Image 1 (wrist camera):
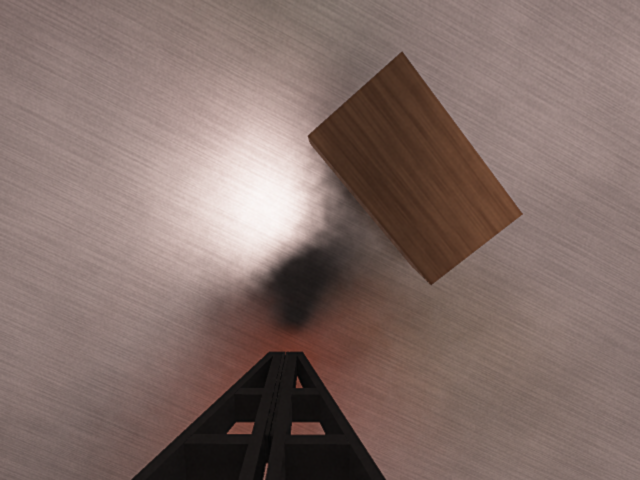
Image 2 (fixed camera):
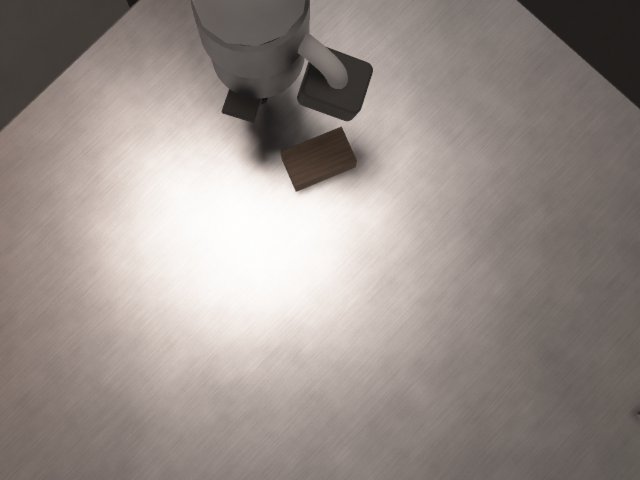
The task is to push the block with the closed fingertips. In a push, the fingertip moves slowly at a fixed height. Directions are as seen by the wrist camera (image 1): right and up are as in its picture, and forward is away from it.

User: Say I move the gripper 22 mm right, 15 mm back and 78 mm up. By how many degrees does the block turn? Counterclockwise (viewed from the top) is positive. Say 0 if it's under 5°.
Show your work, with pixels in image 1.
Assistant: The push goes from (286, 361) to (367, 79).
In image 1, it goes mostly up.
The center of mass is at (407, 175).
The push's line passes left of the center of mass.
Pushing up, left of the center of mass, turns it clockwise.
Answer: -40

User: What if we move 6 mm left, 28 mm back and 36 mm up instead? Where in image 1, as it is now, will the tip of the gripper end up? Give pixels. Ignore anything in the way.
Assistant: (245, 240)

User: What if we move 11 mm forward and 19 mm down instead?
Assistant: (289, 407)
